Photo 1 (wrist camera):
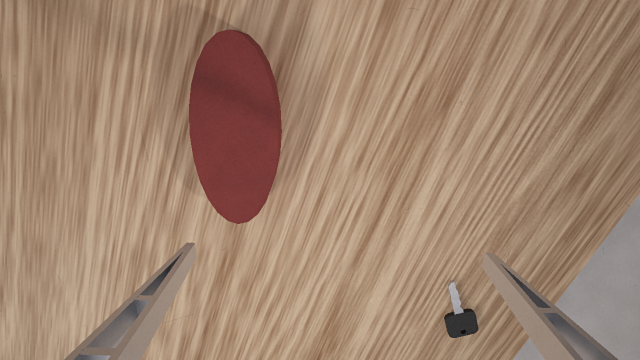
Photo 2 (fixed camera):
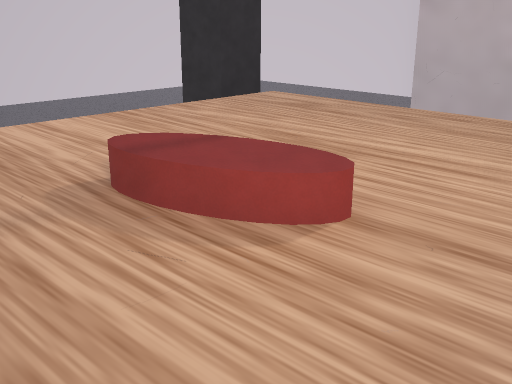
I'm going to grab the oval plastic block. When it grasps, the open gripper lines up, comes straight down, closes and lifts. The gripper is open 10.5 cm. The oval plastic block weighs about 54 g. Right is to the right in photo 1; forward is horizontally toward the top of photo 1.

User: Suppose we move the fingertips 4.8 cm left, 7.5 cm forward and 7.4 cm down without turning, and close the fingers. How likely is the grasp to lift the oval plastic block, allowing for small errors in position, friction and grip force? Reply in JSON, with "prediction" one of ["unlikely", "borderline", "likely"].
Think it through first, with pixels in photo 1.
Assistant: Open fingertips: (126, 30) and (344, 39)
Their height above the table: 0.6 cm
Way in: clear.
The fingers overlap it by 1.1 cm from their tips.
They meet a corner or a slope.
That's too steep for friction to hold.
Answer: {"prediction": "unlikely"}

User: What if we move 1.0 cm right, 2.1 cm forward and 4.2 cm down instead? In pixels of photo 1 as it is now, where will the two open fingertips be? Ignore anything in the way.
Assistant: (242, 157) and (472, 166)

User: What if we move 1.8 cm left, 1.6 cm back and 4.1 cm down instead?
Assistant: (191, 231) and (404, 238)

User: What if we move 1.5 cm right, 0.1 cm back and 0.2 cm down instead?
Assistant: (237, 249) and (520, 258)

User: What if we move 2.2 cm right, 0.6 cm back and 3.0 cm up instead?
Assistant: (241, 326) and (601, 337)

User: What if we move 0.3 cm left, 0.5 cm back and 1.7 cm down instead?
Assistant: (204, 237) and (455, 246)
